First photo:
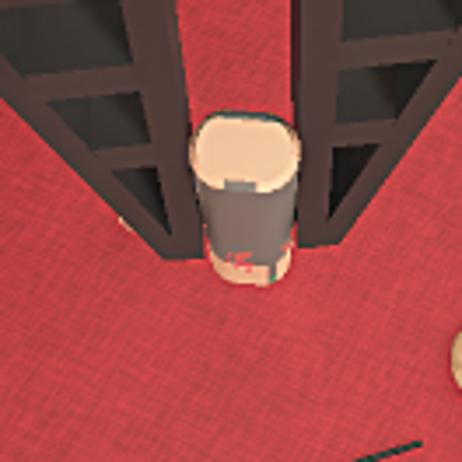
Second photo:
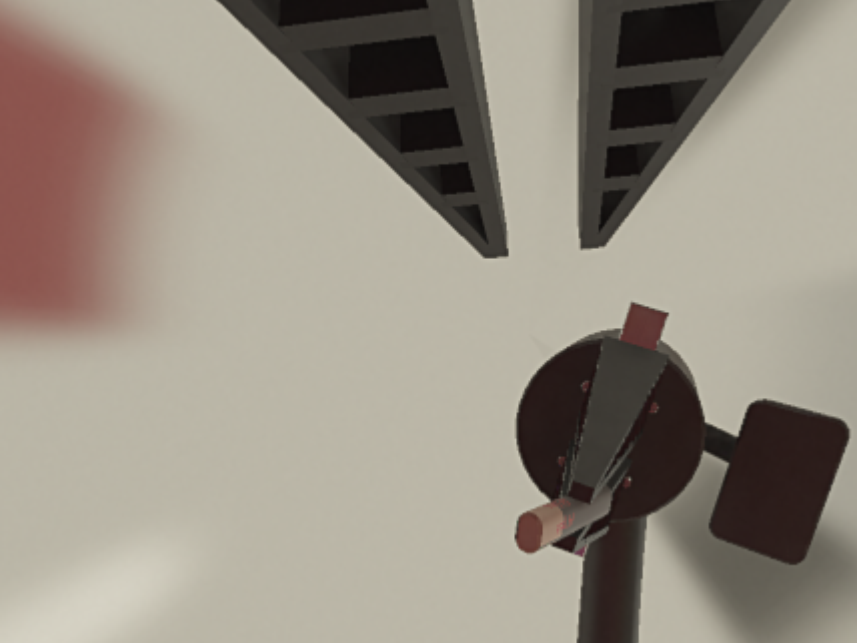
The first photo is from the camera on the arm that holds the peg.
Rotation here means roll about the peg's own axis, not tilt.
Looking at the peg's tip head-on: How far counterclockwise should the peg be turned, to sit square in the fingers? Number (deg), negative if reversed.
-11

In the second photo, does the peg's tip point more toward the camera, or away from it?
toward

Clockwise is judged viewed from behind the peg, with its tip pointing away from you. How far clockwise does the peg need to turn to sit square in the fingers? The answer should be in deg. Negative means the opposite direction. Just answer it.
-11

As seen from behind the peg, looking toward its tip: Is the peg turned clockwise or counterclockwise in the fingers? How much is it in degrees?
11° clockwise
